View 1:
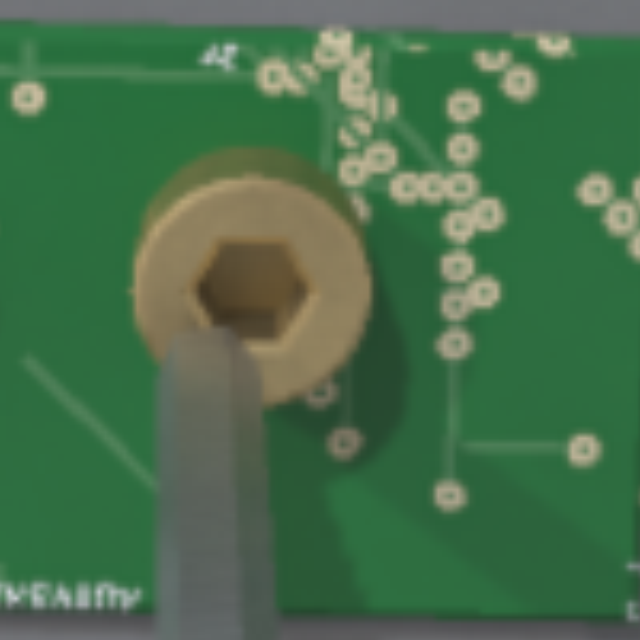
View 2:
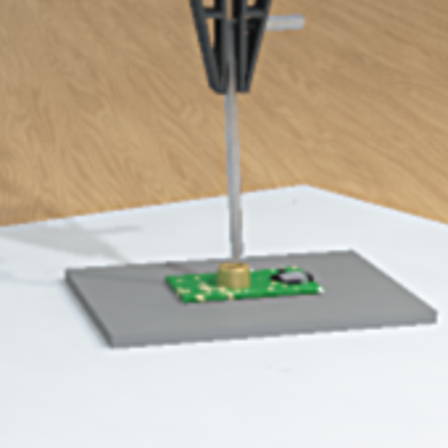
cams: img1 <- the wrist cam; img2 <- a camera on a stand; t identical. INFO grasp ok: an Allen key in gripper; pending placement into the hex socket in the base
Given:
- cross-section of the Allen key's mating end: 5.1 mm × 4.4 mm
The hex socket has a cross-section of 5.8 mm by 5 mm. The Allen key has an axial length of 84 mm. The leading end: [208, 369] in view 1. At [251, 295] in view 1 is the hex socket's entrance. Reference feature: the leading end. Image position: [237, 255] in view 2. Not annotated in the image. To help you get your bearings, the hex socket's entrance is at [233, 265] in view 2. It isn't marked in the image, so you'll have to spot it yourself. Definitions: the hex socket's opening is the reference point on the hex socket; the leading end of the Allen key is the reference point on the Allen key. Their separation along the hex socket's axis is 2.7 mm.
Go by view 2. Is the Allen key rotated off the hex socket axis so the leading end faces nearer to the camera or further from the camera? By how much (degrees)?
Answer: nearer, 2°

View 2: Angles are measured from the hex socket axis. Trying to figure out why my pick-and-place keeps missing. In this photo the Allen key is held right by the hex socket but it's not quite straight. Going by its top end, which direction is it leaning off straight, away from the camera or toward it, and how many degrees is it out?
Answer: Away from the camera, 2°
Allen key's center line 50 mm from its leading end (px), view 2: [231, 116]
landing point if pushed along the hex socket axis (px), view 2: [237, 262]

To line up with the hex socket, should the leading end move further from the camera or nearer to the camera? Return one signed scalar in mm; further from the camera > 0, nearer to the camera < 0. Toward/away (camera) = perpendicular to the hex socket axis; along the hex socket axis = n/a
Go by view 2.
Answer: -3
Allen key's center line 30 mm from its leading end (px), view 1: [215, 602]

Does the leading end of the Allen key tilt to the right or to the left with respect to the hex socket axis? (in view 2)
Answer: right

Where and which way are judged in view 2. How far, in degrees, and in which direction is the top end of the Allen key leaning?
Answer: 2° to the left
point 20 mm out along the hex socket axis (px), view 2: [233, 210]

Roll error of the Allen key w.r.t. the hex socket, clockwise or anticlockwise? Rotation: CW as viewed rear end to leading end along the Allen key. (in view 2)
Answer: anticlockwise
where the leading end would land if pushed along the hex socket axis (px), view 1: [209, 354]
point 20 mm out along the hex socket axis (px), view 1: [249, 411]

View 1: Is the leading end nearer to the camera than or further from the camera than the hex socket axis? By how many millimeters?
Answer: further, 3 mm

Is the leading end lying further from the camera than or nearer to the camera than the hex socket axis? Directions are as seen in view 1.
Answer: further

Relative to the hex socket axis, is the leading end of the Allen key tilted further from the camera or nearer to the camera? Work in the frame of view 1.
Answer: nearer

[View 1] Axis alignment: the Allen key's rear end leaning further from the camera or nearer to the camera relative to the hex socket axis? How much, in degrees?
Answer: further, 3°
